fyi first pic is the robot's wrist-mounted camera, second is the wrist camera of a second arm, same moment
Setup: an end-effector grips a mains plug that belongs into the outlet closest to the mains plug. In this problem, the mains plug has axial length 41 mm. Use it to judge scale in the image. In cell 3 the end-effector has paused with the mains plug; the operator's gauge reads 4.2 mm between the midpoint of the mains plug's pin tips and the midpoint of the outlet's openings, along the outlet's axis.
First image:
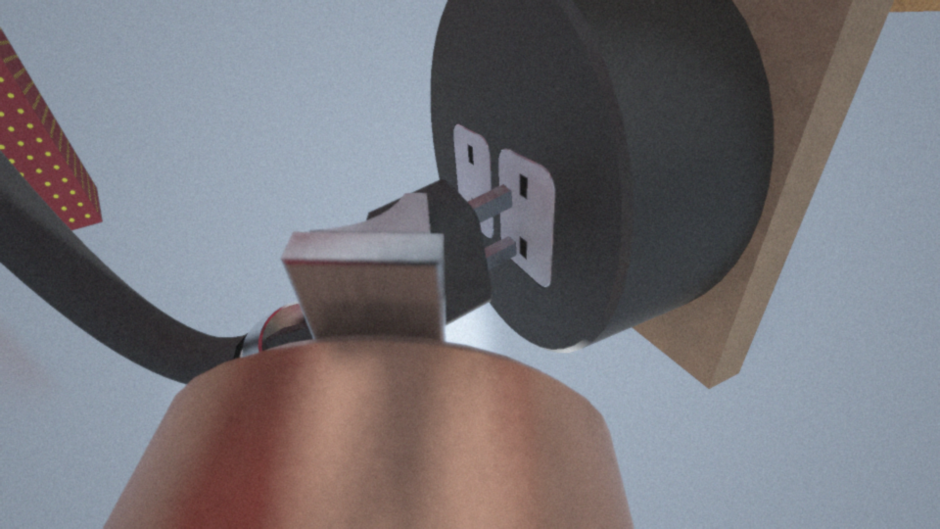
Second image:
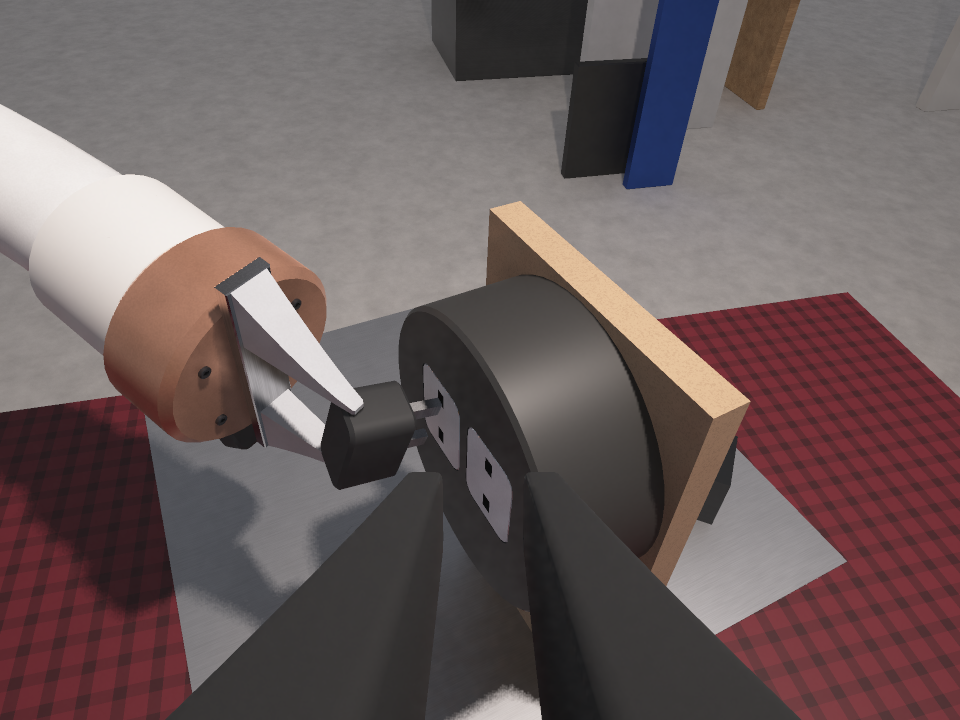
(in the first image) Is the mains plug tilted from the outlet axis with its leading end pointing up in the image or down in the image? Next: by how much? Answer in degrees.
10 degrees up
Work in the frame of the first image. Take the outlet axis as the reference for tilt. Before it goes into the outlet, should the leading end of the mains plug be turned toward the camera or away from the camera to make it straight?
away
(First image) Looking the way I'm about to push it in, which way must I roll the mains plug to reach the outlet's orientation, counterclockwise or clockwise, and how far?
Counterclockwise, 13°.
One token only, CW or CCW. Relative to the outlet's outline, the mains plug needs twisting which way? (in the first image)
CCW
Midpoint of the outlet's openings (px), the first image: x=523, y=218
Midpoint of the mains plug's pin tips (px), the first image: x=511, y=221
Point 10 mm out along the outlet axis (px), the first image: x=495, y=226
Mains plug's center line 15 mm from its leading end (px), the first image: x=471, y=242
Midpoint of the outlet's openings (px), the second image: x=440, y=417
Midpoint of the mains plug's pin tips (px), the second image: x=431, y=421
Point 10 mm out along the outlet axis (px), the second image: x=418, y=426
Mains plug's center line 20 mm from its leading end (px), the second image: x=386, y=431
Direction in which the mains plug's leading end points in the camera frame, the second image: [0.85, -0.15, 0.50]
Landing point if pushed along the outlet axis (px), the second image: x=441, y=417
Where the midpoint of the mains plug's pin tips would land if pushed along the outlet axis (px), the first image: x=522, y=218
